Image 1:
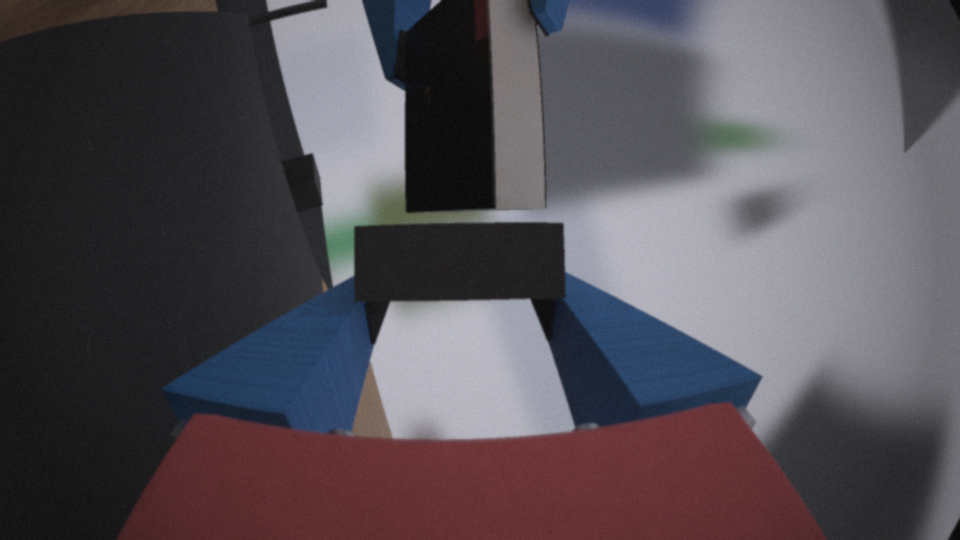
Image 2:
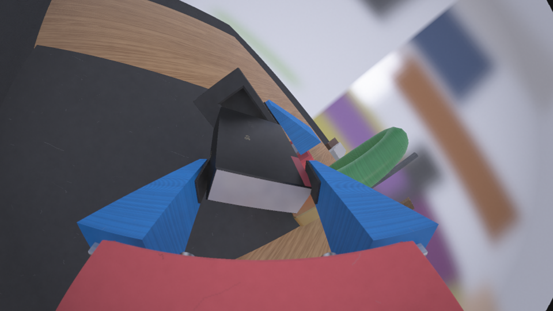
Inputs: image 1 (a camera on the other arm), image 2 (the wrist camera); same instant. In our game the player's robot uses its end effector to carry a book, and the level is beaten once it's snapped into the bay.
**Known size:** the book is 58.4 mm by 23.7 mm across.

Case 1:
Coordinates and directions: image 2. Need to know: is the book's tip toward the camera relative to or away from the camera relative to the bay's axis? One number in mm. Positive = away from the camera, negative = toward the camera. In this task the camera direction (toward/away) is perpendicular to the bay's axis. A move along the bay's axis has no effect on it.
+2

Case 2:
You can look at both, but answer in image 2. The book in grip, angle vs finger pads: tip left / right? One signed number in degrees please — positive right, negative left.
-8.2

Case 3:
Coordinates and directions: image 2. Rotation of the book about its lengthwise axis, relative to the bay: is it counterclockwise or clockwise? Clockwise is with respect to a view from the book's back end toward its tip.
Counterclockwise

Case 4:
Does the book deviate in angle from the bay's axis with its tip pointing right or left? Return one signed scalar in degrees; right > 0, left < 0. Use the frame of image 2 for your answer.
-5.7

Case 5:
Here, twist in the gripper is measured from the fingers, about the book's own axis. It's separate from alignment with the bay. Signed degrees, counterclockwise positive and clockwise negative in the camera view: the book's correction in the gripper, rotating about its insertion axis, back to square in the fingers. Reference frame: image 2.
20.7°

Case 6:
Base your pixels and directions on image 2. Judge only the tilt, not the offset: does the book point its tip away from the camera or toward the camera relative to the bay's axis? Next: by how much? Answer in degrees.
Toward, 8.4°

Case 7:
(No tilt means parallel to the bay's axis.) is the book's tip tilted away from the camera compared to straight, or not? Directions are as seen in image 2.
no

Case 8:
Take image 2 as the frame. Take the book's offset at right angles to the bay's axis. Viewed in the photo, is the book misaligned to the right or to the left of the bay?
Left

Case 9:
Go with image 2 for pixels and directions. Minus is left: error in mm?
-2 mm

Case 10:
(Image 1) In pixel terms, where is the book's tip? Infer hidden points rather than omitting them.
[467, 210]

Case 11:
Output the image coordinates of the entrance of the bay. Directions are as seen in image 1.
[475, 240]

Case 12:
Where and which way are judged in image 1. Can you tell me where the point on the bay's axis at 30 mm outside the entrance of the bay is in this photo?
[474, 164]

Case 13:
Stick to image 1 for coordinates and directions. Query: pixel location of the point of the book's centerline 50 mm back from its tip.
[465, 86]

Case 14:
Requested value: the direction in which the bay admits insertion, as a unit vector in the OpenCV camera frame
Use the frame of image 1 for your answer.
[0.02, 1.00, -0.02]

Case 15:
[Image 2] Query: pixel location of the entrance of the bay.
[249, 121]

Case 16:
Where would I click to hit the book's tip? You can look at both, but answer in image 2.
[247, 126]

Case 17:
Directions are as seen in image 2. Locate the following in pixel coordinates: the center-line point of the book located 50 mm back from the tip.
[253, 156]

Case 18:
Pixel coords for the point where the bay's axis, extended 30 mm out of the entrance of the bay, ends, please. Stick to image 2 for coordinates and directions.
[249, 131]

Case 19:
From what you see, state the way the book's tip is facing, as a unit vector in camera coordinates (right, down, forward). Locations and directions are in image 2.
[-0.19, -0.55, 0.82]

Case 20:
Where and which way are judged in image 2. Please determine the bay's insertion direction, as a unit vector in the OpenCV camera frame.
[-0.10, -0.42, 0.90]

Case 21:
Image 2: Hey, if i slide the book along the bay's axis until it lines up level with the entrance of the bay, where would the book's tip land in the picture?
[247, 123]

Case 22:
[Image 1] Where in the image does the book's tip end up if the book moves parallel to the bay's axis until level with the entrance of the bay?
[468, 240]

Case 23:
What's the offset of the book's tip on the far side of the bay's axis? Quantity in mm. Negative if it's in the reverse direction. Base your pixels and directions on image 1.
0
